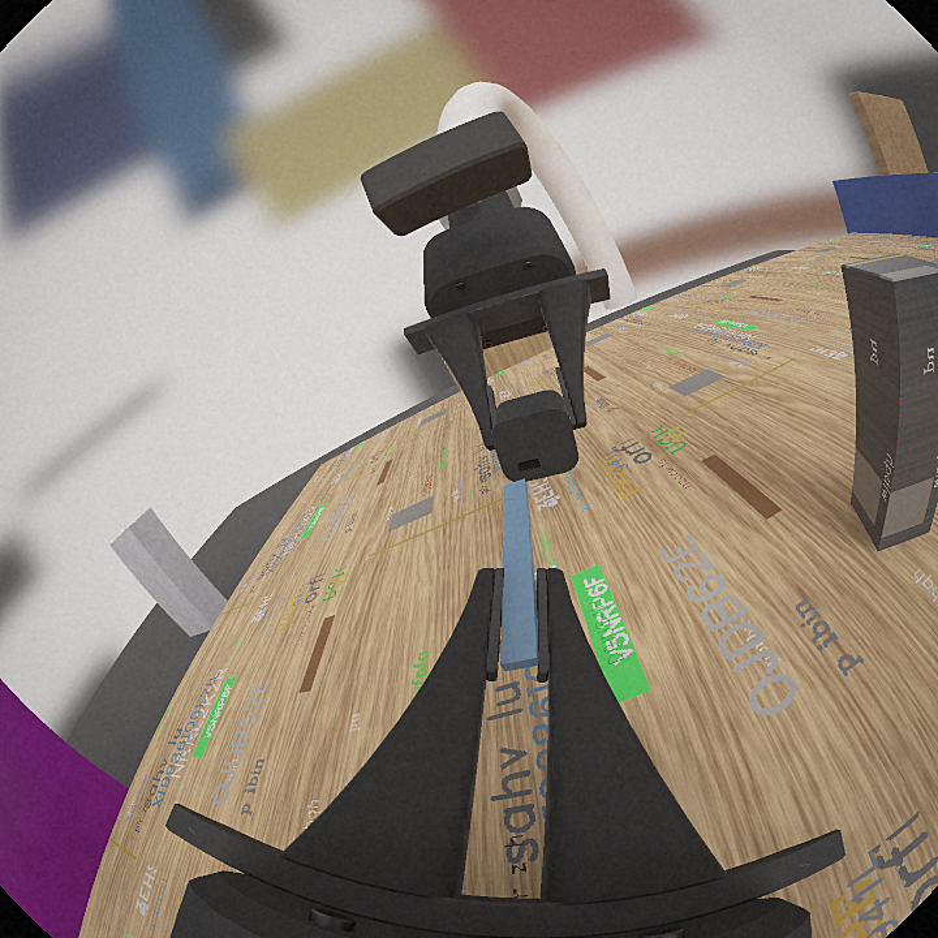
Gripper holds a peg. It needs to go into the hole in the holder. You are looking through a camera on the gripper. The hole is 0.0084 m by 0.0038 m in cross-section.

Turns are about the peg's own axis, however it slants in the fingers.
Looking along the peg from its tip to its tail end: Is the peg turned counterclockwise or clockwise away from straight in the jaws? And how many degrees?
18.7° clockwise
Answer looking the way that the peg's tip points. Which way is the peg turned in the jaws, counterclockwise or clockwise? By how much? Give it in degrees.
18.7° counterclockwise
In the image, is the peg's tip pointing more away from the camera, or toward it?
Away
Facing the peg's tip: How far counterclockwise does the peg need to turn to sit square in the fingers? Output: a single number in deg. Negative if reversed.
+18.7
